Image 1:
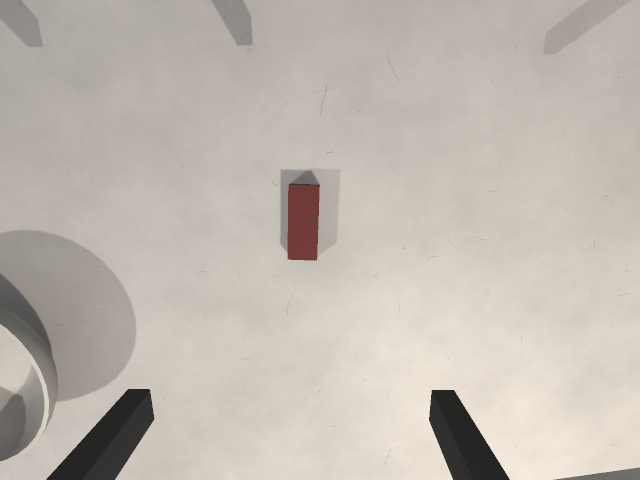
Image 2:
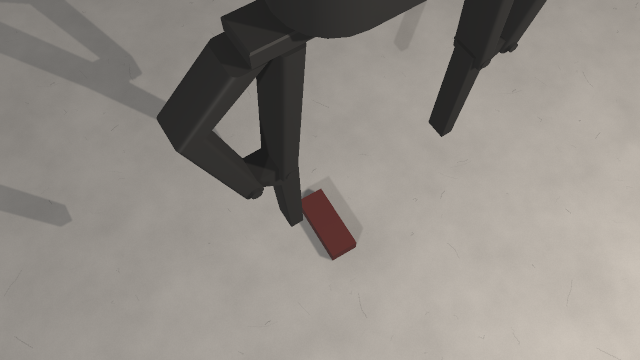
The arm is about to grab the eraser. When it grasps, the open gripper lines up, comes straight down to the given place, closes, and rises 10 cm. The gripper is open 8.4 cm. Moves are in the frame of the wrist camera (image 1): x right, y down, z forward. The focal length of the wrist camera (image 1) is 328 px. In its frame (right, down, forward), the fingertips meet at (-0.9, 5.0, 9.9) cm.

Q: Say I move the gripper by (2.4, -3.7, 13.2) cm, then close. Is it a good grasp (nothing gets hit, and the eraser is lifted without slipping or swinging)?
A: No.
